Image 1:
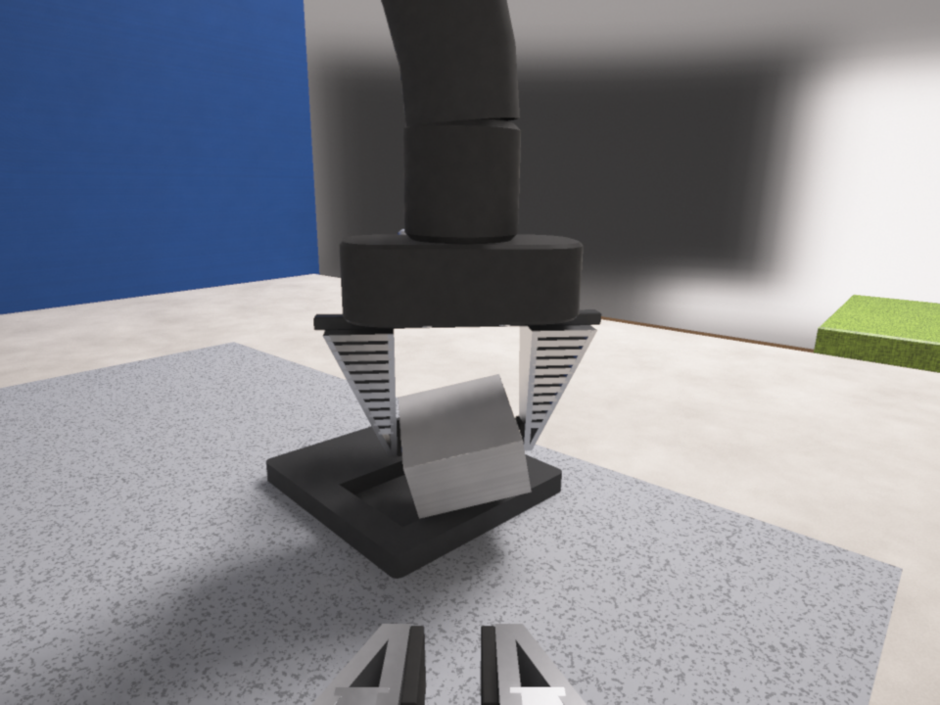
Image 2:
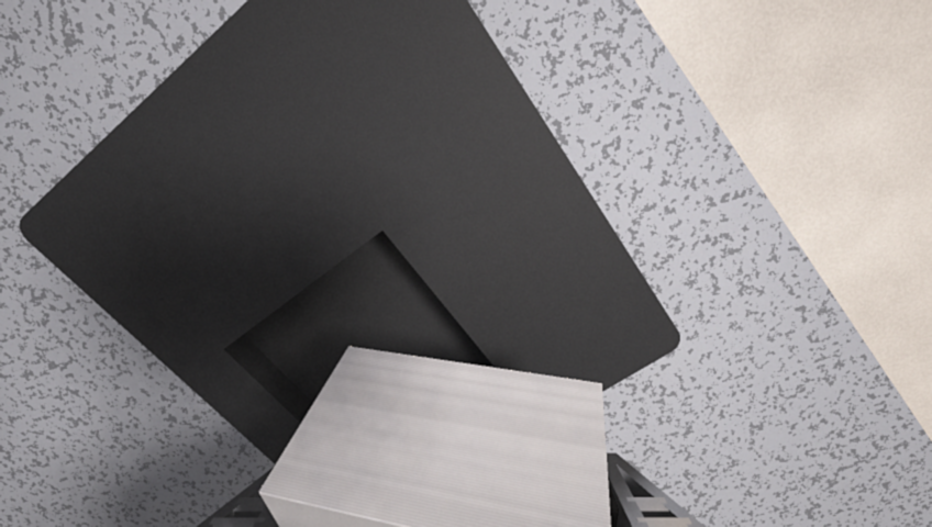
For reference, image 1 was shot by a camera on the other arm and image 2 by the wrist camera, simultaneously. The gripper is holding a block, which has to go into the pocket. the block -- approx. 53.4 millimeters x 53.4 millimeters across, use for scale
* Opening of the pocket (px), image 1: [412, 486]
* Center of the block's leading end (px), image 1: [467, 466]
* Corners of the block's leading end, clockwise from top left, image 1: [411, 444], [507, 421], [531, 492], [419, 518]
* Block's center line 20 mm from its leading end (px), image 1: [460, 436]
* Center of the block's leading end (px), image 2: [471, 438]
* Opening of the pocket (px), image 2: [369, 368]
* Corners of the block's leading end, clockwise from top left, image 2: [349, 345], [602, 382], [571, 515], [383, 476]
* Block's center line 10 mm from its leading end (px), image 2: [461, 478]
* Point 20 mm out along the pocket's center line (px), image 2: [350, 418]
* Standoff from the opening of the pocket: 14.9 mm
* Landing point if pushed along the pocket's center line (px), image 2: [470, 400]
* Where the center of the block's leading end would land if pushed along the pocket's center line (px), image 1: [466, 492]
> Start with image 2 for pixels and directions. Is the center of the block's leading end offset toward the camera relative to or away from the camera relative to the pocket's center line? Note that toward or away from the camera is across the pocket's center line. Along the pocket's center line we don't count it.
Away
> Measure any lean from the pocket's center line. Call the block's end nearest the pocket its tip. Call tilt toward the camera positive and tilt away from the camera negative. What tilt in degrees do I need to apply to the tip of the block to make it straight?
-18°
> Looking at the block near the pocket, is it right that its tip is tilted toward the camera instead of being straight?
Yes
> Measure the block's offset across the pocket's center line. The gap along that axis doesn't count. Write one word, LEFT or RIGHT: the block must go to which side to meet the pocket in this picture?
LEFT
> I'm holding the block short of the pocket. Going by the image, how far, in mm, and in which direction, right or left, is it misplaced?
28.5 mm, right
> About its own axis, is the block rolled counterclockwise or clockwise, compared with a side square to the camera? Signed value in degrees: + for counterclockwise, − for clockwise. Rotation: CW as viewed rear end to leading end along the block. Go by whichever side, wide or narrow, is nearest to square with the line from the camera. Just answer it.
+9
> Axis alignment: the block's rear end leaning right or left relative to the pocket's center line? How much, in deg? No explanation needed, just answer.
9 degrees left
